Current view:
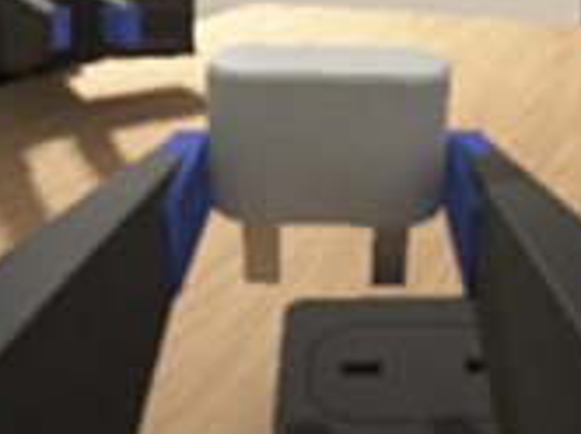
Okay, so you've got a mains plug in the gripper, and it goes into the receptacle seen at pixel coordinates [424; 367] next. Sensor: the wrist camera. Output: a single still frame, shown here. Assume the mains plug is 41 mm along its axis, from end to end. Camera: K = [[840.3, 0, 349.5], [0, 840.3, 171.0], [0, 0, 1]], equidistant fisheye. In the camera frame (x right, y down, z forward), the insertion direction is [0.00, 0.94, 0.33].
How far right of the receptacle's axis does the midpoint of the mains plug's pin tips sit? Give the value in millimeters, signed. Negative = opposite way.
-17.7

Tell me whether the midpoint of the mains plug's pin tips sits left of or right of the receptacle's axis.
Left

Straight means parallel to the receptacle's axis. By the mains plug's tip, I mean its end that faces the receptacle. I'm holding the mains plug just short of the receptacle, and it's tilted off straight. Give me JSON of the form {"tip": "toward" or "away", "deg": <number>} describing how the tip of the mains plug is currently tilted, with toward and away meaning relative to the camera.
{"tip": "away", "deg": 7.4}

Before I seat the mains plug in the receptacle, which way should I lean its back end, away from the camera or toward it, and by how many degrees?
Away from the camera, by 7.4 degrees.

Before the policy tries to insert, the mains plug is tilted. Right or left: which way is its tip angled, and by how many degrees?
Left, 1.7 degrees

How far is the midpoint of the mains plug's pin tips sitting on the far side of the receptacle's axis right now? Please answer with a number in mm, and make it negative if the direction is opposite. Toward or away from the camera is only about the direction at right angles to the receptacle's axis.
+6.7

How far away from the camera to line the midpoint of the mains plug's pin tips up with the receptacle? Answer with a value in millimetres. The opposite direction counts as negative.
-6.7
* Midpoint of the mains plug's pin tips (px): (325, 281)
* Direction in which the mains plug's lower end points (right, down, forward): [-0.03, 0.89, 0.45]
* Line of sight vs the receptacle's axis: 57.5°
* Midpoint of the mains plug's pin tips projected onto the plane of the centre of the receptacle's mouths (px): (326, 346)
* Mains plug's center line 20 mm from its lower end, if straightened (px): (323, 174)
